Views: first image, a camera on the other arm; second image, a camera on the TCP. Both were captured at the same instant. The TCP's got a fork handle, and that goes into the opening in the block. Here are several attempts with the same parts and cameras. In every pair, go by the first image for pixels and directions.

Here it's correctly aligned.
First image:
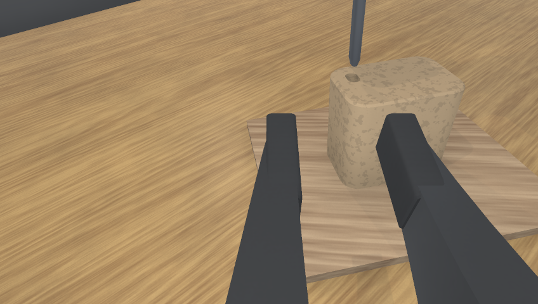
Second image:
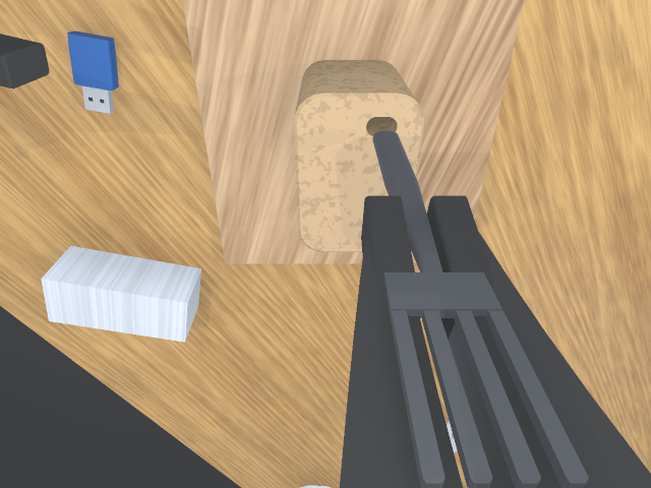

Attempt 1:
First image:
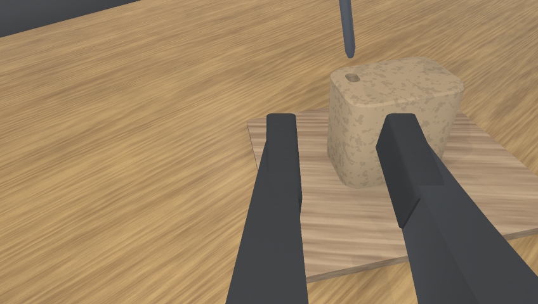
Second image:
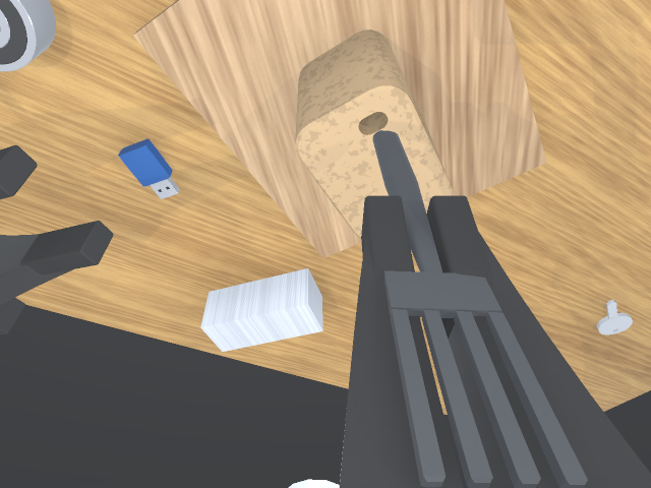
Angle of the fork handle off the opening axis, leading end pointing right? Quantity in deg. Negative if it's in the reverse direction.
+10
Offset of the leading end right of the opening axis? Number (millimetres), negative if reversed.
-1.8
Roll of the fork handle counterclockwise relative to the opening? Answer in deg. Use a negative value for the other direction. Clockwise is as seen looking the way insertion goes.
-33
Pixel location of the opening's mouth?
(352, 77)

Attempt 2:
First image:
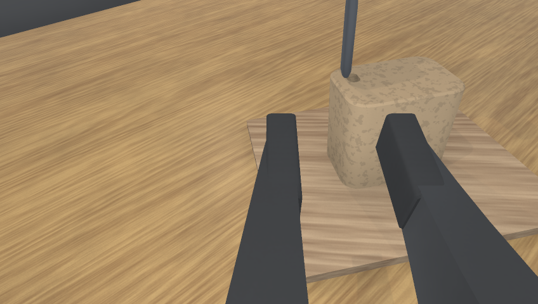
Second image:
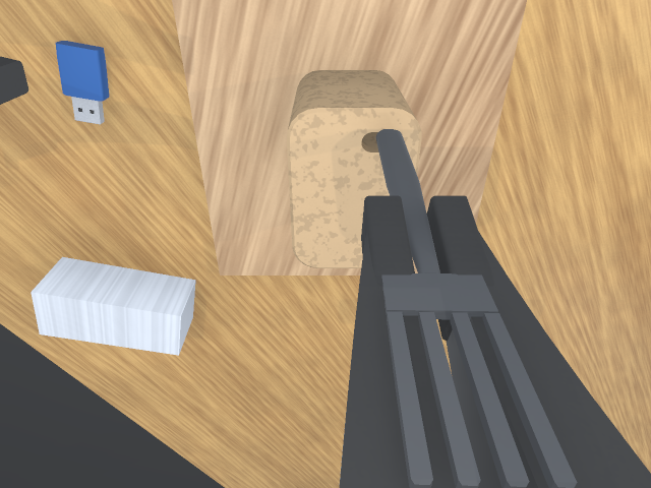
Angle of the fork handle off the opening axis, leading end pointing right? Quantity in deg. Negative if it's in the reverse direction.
-1
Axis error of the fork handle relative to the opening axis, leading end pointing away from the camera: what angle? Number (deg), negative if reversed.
+1
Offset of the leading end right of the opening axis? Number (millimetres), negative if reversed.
-4.3
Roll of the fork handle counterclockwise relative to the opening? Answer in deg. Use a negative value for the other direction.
0
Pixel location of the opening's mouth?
(352, 77)

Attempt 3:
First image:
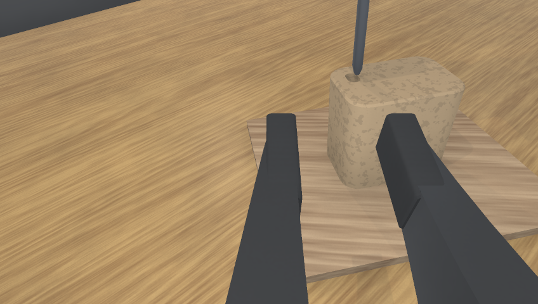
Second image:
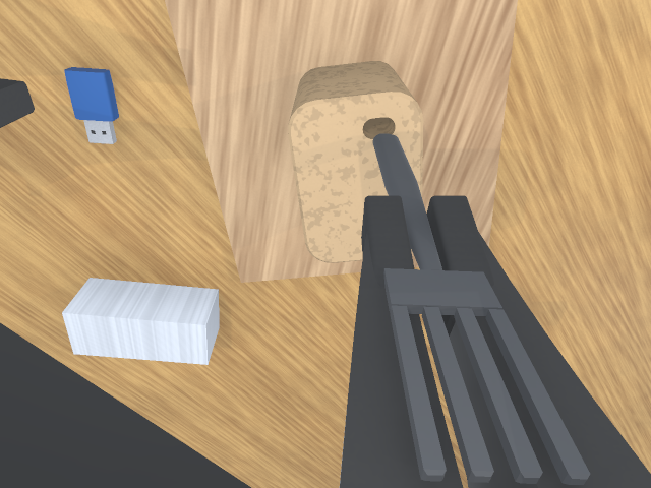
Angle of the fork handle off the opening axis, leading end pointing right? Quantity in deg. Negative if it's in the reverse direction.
0
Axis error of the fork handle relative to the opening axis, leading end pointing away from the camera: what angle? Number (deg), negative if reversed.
0
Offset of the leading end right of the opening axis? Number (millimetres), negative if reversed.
+2.0
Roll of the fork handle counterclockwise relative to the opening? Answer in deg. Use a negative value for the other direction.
-9
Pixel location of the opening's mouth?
(352, 77)
